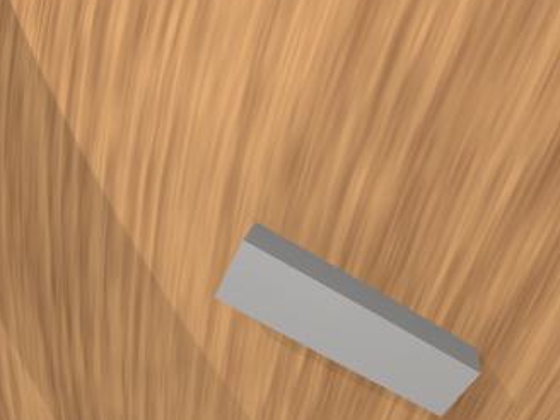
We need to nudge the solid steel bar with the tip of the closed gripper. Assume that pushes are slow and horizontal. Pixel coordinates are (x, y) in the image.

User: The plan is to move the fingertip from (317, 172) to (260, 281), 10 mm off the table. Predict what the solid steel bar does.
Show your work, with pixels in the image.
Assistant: In the image, it goes mostly down.
The center of mass is at (351, 323).
The push's line passes left of the center of mass.
Pushing down, left of the center of mass, turns it counterclockwise.
Answer: It slides, and turns counterclockwise by about 25° (seen from above).
